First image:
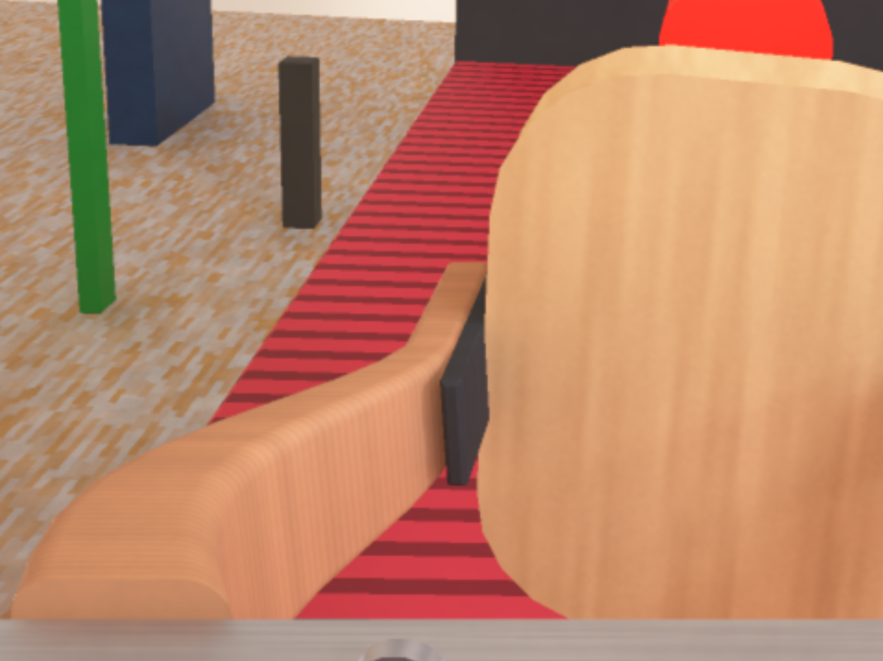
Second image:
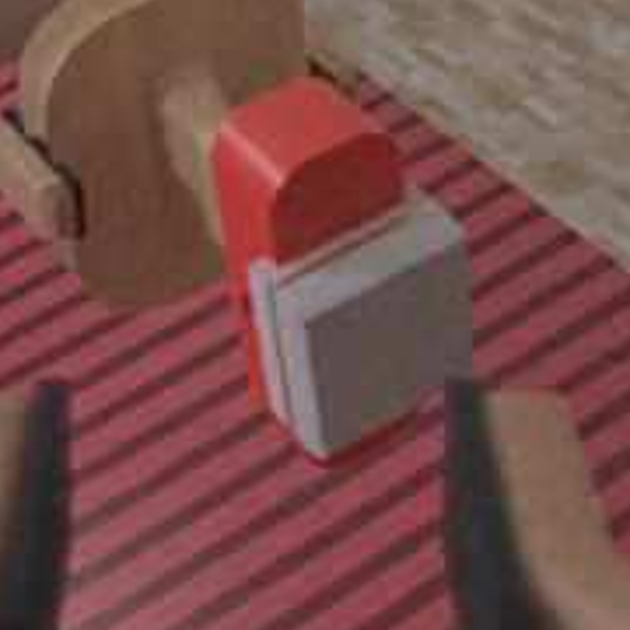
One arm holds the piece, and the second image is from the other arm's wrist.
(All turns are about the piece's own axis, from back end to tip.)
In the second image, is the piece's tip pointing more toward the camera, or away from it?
toward
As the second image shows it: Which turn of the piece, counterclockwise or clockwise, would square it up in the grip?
clockwise
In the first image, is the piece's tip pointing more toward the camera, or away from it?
away
